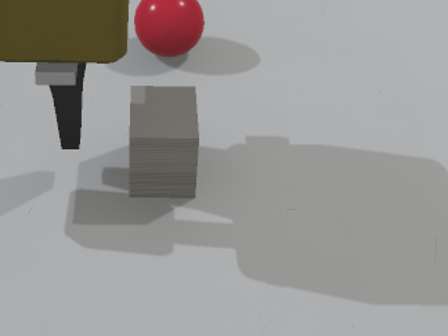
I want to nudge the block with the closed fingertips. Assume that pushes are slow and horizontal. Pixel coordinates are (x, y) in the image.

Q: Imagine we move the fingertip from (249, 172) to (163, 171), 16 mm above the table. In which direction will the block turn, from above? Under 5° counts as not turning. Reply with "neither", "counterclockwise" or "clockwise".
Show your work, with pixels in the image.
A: In the image, it goes mostly left.
The center of mass is at (162, 141).
The push's line passes below the center of mass.
Pushing left, below the center of mass, turns it clockwise.
Answer: clockwise
